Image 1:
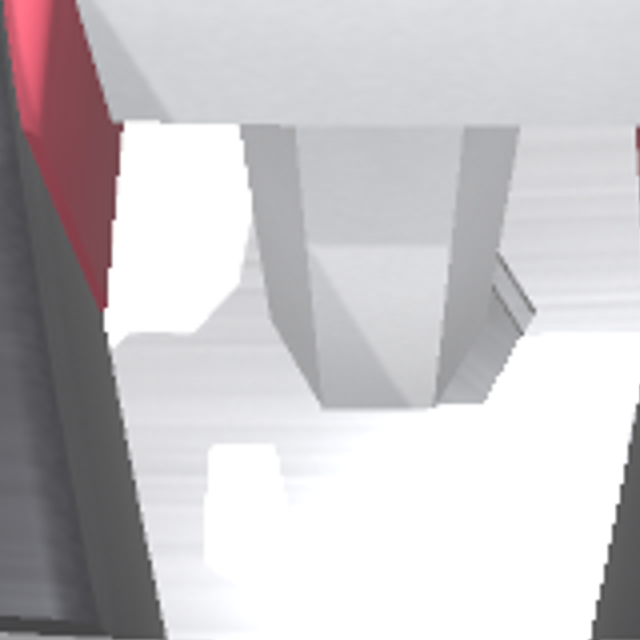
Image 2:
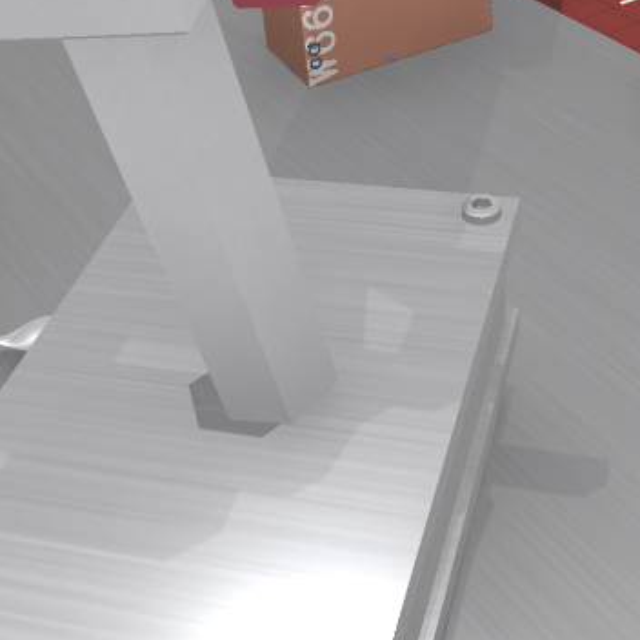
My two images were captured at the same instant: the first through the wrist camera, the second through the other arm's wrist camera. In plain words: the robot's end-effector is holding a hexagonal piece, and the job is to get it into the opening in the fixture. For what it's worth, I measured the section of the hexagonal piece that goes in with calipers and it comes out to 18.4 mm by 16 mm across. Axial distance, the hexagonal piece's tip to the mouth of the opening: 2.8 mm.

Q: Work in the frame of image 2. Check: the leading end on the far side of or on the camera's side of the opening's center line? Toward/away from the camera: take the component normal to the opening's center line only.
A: camera's side
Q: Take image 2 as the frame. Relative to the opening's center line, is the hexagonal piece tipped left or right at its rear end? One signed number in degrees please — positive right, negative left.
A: -8
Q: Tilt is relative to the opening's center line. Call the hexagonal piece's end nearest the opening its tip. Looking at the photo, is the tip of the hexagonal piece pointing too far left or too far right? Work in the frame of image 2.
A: It's pointing too far right.
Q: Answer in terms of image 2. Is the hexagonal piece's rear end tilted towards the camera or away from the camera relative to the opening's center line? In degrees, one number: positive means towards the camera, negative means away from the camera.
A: 5
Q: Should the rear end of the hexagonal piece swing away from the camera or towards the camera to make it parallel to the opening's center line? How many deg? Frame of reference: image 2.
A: 5 degrees away
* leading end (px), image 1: (378, 321)
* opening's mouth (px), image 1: (429, 314)
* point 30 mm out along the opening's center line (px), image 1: (399, 233)
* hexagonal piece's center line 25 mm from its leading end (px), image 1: (378, 210)
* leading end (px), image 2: (277, 377)
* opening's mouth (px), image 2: (249, 393)
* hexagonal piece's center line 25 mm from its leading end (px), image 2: (227, 249)
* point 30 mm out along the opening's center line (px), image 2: (218, 221)
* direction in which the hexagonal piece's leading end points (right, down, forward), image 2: [0.22, 0.69, 0.69]
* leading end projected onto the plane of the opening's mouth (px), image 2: (279, 391)
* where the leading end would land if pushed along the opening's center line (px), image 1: (381, 327)
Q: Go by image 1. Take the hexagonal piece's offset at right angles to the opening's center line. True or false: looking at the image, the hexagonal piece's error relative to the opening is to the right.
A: False
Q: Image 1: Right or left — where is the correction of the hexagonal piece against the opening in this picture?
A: Right
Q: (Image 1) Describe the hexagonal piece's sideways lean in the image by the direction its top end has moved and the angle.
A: Right, 6°
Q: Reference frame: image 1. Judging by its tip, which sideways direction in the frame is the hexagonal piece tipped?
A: Left
